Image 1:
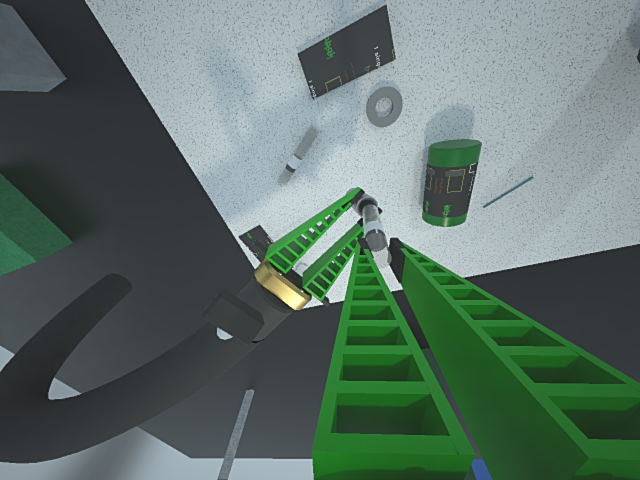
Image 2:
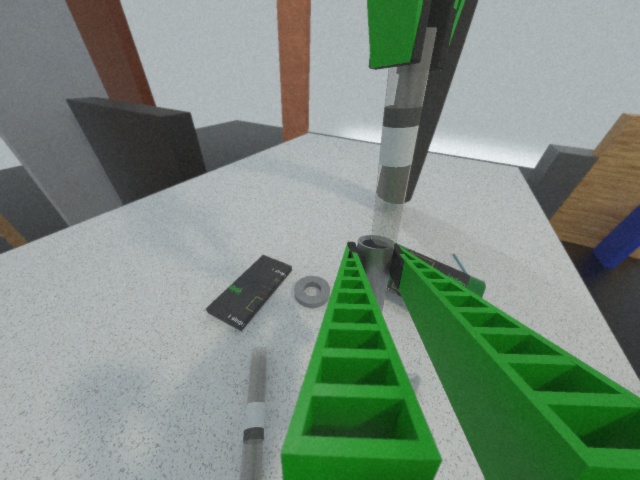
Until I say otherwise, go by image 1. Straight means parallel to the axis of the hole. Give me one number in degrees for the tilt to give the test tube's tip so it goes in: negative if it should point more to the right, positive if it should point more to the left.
+11°

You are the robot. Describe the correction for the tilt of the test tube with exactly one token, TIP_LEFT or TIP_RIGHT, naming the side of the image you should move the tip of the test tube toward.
TIP_LEFT

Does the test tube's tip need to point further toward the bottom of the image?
Yes

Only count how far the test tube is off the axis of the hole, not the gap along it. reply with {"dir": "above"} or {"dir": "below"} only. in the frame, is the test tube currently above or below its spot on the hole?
{"dir": "below"}

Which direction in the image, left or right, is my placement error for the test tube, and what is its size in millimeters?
Right, 2.9 mm
